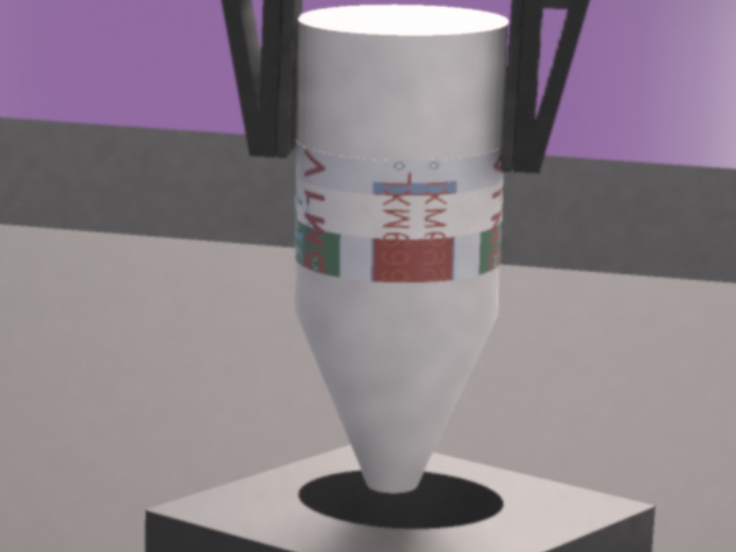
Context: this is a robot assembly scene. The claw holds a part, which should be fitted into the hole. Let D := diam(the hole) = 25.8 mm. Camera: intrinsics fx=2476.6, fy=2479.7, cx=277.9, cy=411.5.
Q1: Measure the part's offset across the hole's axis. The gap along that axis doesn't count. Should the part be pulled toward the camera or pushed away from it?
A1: pulled
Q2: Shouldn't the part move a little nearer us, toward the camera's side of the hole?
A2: Yes
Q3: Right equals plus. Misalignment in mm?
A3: -1.2 mm
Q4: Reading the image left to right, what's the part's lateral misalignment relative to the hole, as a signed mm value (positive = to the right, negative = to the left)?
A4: -1.2 mm
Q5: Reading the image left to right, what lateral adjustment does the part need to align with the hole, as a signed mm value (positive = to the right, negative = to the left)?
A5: +1.2 mm
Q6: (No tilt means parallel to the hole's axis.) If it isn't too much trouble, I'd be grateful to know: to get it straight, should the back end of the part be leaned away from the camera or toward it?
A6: Away
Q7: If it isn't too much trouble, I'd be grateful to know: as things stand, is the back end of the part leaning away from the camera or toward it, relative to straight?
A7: Toward
